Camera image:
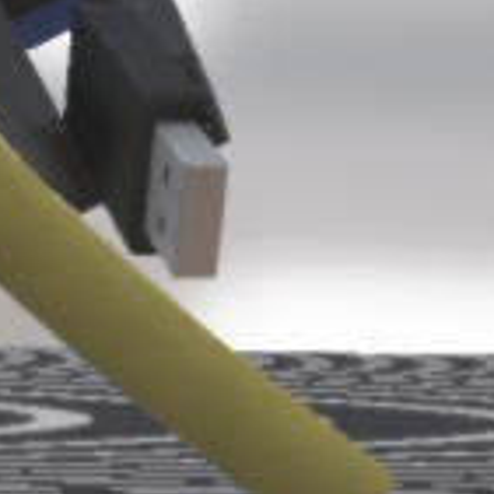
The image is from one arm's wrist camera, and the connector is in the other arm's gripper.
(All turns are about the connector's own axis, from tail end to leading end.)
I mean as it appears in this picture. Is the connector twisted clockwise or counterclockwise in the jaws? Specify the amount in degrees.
28 degrees clockwise
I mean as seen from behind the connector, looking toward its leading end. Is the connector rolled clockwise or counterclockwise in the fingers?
counterclockwise
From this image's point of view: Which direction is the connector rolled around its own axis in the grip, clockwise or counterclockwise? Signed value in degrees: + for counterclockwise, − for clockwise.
-28
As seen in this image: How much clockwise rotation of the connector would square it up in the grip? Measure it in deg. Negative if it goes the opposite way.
-28
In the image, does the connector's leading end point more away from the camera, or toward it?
toward
